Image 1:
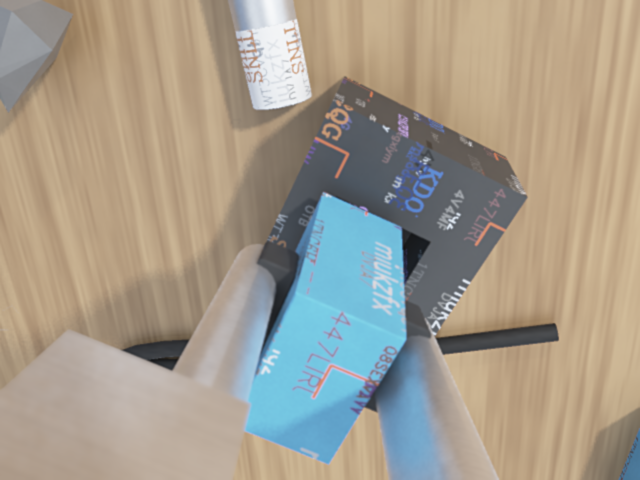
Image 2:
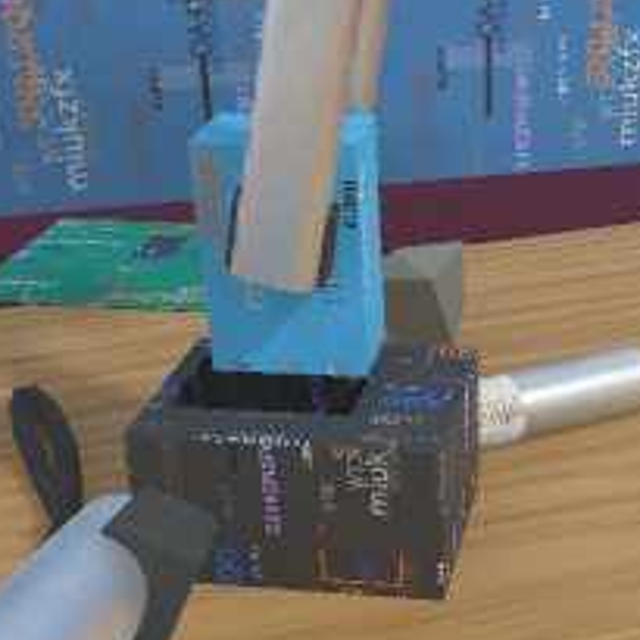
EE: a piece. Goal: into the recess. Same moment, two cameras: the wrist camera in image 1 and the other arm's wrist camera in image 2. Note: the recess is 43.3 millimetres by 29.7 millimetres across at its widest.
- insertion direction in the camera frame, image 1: [0.11, -0.42, 0.90]
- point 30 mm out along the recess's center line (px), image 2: (264, 262)
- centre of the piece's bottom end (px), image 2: (301, 354)
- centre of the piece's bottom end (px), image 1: (334, 263)

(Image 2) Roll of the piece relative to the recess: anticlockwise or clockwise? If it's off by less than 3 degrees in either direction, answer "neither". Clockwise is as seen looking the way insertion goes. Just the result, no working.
neither

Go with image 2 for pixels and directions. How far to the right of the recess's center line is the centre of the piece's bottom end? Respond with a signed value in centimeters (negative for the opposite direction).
0.7

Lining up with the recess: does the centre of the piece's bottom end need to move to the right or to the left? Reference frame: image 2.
left
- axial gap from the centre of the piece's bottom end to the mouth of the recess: 0.5 cm
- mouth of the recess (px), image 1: (349, 279)
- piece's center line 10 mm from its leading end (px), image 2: (297, 314)
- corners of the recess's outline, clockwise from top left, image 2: (205, 356), (376, 363), (350, 415), (166, 406)
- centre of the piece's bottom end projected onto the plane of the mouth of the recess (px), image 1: (336, 256)
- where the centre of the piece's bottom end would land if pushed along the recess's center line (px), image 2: (302, 374)
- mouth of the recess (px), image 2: (274, 384)
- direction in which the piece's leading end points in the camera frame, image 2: [0.03, 0.85, 0.52]

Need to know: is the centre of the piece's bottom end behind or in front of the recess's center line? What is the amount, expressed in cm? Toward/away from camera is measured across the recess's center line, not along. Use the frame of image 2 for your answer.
0.5 cm behind
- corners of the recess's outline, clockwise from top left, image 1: (335, 195), (431, 241), (362, 354), (275, 314)

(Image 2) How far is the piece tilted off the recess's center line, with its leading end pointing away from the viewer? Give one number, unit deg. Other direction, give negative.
1
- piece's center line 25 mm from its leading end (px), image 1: (326, 310)
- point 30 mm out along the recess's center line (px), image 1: (340, 336)
